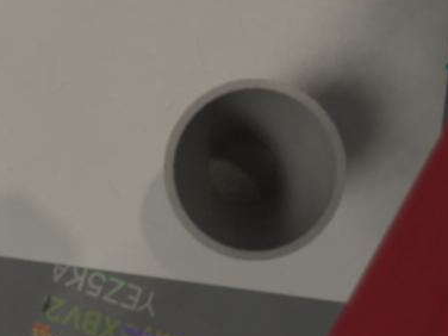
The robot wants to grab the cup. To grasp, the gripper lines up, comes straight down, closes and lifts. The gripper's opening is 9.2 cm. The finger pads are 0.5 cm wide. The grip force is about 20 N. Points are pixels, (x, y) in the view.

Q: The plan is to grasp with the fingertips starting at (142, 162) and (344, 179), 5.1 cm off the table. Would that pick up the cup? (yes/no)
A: yes
